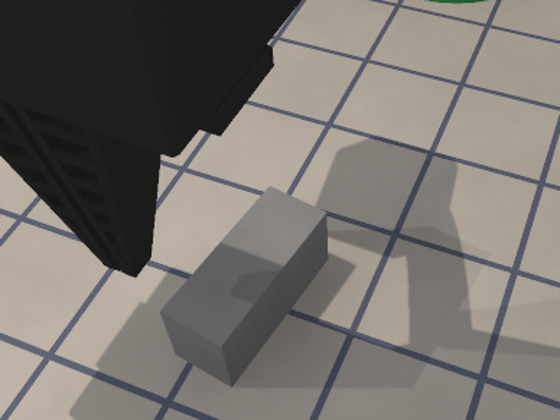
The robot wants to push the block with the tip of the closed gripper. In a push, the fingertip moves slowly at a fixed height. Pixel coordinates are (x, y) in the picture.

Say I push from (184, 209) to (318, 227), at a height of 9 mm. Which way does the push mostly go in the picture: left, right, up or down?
right

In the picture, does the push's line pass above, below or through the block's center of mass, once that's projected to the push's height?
Above it

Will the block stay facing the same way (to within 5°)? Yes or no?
No
